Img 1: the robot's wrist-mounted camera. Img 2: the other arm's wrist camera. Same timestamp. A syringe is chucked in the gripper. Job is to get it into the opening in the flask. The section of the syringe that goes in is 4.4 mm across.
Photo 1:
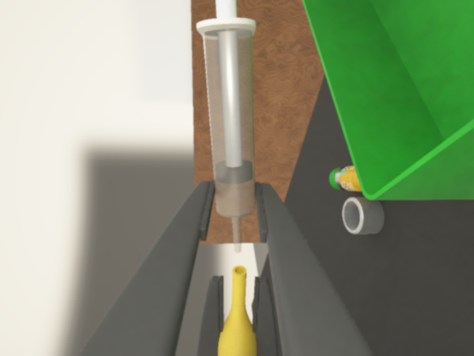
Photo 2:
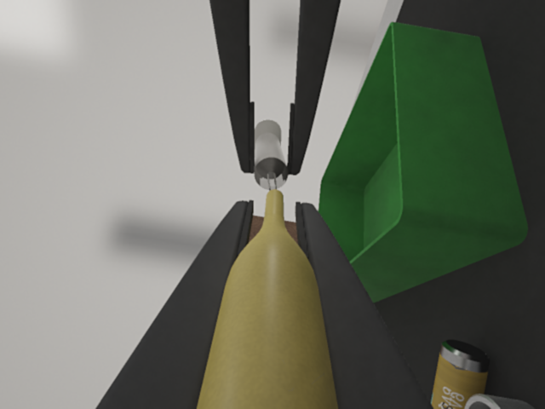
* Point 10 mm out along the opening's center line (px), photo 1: [239, 254]
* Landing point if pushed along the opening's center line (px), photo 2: [272, 200]
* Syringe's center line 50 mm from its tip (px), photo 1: [233, 154]
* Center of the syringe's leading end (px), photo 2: [273, 189]
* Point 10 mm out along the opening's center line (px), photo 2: [275, 188]
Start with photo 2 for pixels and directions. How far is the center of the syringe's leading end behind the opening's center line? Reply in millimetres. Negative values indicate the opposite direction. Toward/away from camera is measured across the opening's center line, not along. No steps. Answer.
1
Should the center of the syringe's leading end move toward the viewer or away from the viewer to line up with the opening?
Toward
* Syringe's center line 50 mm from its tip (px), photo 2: [269, 161]
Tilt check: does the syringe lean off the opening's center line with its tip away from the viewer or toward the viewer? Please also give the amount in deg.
Toward, 3.1 degrees
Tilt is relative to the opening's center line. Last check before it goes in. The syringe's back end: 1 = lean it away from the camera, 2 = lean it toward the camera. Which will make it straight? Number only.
2
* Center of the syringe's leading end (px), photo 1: [238, 250]
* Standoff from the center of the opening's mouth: 11 mm
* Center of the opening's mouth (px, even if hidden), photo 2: [274, 197]
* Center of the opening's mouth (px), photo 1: [239, 270]
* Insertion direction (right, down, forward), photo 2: [-0.02, 0.44, -0.90]
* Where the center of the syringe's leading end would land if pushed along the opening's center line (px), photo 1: [237, 268]
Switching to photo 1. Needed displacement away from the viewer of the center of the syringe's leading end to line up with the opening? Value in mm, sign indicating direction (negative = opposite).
-1
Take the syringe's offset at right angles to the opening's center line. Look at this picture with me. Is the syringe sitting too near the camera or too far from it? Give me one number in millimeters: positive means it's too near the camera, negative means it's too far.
-1 mm
